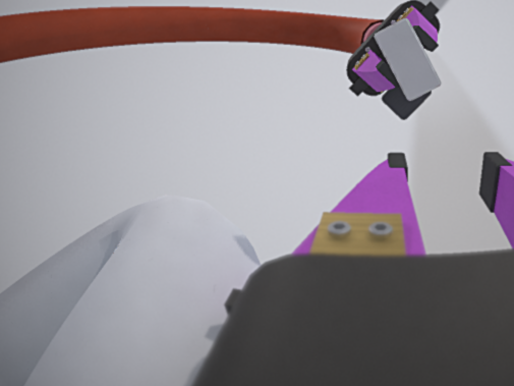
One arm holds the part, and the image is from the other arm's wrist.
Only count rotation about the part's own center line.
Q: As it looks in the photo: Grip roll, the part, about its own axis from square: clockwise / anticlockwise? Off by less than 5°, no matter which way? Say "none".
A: clockwise
